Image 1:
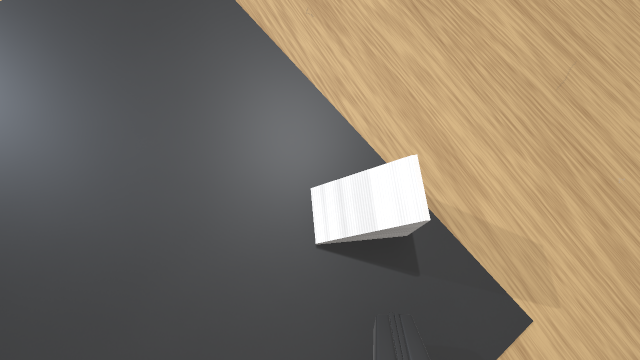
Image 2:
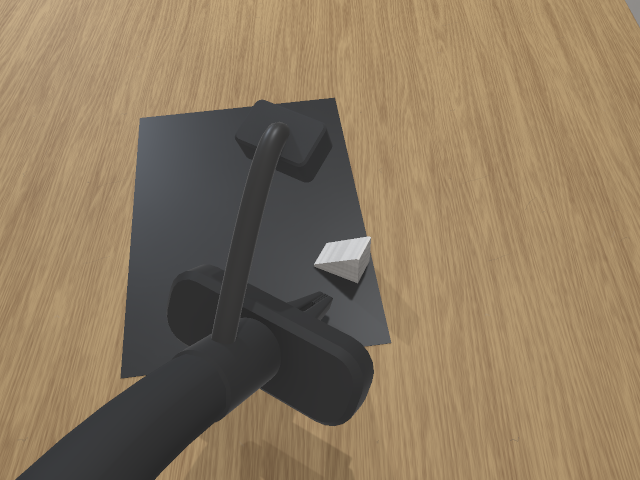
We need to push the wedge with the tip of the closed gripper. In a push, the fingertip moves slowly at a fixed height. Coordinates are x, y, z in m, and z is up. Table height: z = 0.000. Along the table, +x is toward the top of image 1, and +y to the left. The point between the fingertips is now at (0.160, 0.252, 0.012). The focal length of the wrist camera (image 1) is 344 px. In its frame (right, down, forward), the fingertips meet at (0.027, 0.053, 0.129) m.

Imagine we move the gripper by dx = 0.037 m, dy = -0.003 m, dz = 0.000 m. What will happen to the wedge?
It slides, and turns counterclockwise by about 10° (seen from above).
